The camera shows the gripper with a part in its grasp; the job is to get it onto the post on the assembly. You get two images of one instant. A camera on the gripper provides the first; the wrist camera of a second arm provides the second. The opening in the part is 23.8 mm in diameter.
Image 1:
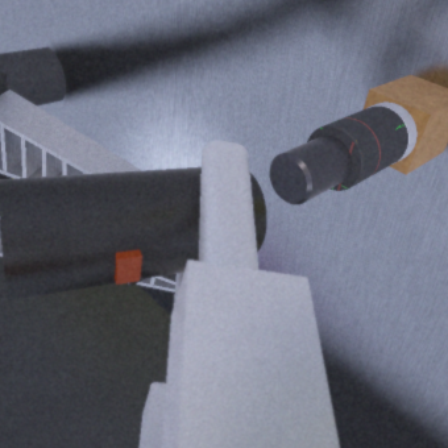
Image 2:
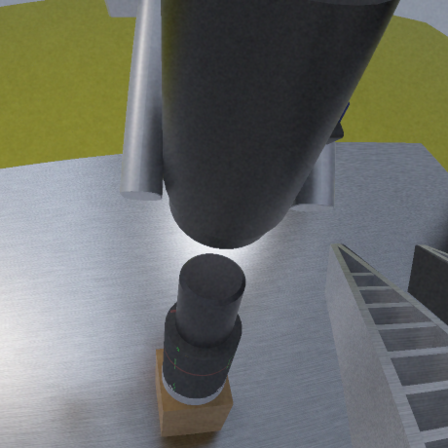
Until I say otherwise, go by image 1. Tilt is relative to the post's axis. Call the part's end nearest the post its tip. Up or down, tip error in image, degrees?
Down 17.9°
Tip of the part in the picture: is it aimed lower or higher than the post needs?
lower
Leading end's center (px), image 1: [245, 212]
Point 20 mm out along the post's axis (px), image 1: [253, 197]
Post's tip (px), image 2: [213, 275]
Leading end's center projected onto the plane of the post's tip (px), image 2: [211, 264]
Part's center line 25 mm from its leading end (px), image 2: [235, 148]
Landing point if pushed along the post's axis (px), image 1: [296, 186]
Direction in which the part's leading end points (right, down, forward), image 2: [-0.03, 0.34, 0.94]
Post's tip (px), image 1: [287, 180]
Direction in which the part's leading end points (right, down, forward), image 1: [0.91, -0.09, 0.40]
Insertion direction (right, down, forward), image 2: [-0.06, 0.64, 0.76]
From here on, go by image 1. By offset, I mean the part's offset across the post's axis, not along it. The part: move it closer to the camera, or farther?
Farther
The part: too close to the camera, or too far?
Too close
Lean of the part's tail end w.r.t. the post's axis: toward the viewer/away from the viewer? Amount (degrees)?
10.3° away
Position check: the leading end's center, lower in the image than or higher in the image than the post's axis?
Lower
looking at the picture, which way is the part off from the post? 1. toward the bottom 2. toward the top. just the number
1
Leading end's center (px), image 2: [223, 199]
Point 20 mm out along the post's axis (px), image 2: [221, 232]
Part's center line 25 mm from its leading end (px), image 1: [179, 219]
